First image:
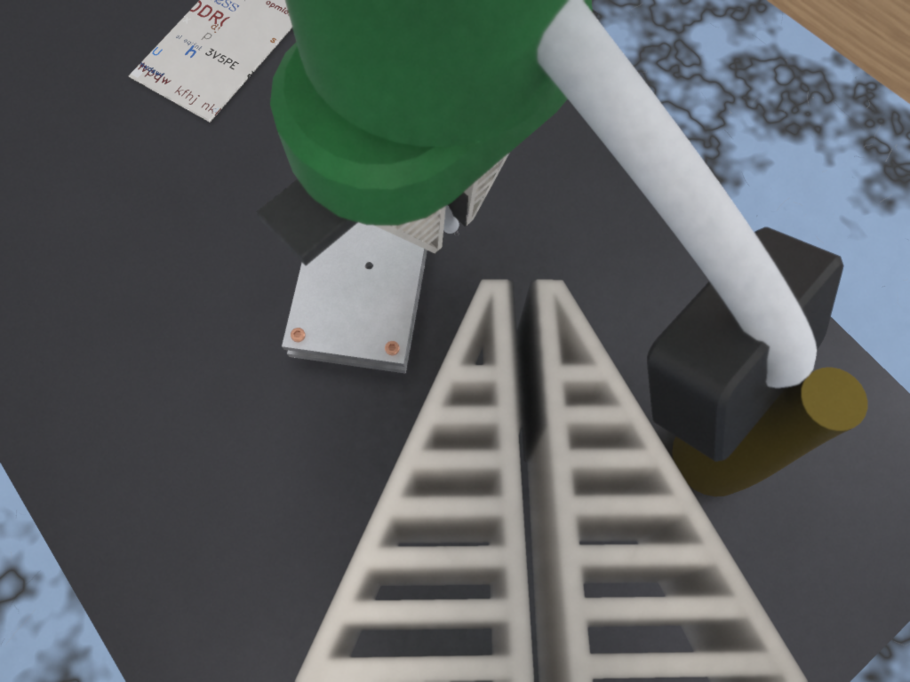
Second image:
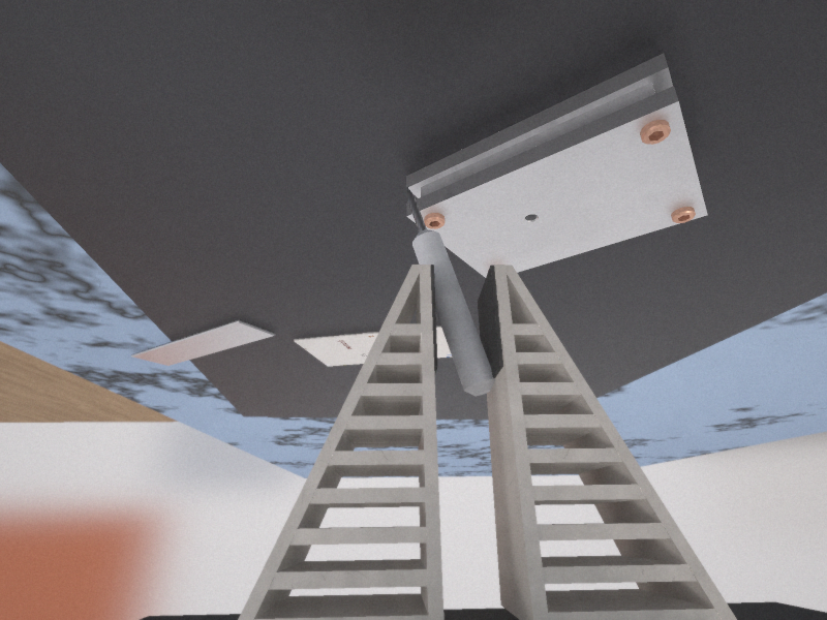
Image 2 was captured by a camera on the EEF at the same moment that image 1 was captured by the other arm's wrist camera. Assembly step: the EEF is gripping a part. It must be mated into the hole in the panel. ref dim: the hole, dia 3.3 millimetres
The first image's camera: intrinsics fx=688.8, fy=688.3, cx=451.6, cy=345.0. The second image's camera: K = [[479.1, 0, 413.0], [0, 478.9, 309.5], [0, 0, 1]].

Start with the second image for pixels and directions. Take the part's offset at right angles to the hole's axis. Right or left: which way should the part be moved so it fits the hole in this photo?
right
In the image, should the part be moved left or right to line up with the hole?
Right
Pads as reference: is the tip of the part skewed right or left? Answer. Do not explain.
left
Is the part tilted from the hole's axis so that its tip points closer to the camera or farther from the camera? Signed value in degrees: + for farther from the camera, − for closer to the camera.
-4
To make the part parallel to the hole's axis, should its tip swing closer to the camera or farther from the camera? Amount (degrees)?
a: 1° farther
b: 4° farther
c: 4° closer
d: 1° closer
b
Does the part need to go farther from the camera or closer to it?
Farther from the camera, by 24 mm.
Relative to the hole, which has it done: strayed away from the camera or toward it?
toward
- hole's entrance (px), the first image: (369, 265)
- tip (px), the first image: (458, 236)
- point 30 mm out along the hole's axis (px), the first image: (360, 230)
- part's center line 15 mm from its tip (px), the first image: (450, 225)
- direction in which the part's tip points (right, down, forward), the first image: [0.21, 0.13, 0.97]
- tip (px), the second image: (406, 187)
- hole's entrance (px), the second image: (531, 218)
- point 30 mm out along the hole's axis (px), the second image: (544, 318)
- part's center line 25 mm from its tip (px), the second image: (440, 277)
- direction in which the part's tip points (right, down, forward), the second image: [-0.30, -0.89, 0.35]
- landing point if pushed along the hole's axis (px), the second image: (406, 176)
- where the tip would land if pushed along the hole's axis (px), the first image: (458, 239)
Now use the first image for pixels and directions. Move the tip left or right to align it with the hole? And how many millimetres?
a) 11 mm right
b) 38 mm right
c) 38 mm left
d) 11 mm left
c
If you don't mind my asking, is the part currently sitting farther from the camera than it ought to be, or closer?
farther
